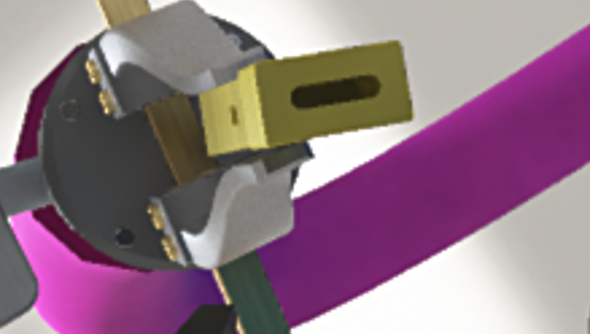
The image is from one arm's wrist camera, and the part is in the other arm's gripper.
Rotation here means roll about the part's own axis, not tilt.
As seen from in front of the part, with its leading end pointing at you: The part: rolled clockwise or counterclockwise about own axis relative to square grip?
clockwise
